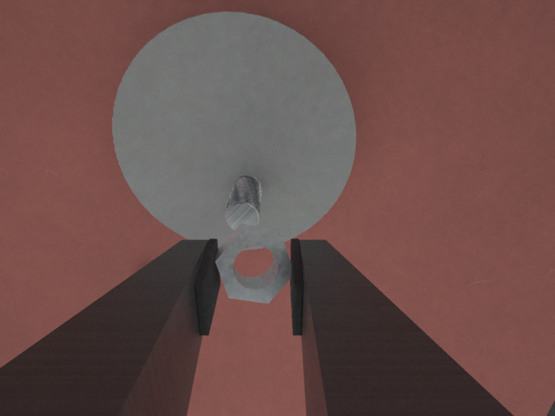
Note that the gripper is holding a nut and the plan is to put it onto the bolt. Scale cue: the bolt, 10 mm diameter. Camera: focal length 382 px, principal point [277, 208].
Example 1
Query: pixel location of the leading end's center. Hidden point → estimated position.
[252, 257]
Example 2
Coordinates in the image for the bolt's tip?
[241, 217]
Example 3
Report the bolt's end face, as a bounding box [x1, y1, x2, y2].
[224, 202, 259, 232]
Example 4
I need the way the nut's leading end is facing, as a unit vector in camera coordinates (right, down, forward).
[-0.15, -0.15, 0.98]
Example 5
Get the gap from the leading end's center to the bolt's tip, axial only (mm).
14.7
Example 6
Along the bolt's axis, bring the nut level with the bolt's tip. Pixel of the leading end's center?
[255, 228]
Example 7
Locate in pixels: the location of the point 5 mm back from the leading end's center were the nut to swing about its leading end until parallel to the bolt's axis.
[251, 268]
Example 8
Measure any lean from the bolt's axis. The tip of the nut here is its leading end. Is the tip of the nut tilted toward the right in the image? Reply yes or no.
no
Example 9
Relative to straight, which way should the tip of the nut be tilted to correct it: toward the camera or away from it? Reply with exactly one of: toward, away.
toward
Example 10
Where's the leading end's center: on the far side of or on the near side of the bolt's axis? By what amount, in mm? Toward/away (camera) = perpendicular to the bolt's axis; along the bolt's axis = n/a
2.8 mm to the far side
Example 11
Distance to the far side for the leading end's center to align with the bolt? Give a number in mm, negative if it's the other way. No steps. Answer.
-2.8
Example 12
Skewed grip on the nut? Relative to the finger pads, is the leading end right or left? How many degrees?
9° left
